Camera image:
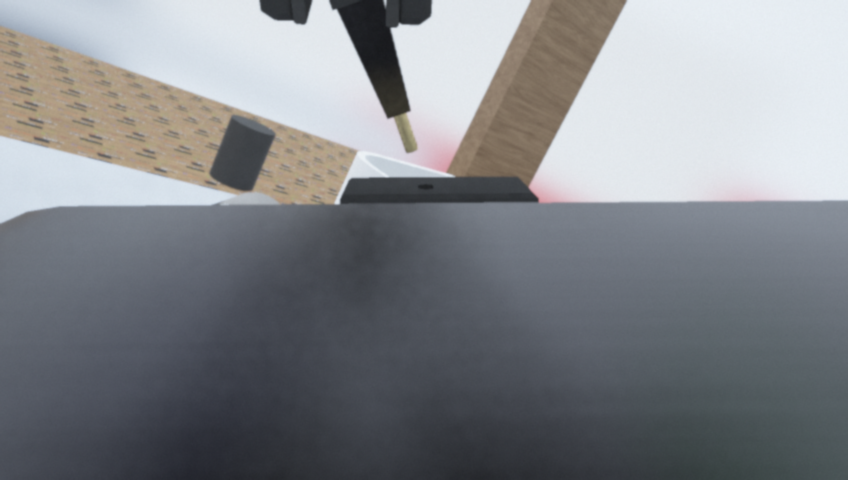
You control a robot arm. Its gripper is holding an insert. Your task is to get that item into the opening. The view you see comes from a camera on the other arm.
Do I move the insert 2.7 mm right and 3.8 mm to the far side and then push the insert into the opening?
No. Swing the insert's tail end 18.3° right and 6.9° to the far side, pivoting on its tip. Then make that move, and slide it straight in.

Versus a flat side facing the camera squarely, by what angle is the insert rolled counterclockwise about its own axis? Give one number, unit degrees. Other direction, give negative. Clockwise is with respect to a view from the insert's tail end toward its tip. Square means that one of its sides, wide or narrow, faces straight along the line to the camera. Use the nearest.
-2.9
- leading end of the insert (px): (411,149)
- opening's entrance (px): (425,186)
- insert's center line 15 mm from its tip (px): (384,71)
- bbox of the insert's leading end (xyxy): [405, 145, 418, 153]
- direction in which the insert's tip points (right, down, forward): [0.31, 0.87, 0.37]
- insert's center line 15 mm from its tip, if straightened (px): (411,66)
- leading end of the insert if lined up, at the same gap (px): (425,146)
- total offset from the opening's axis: 4.6 mm
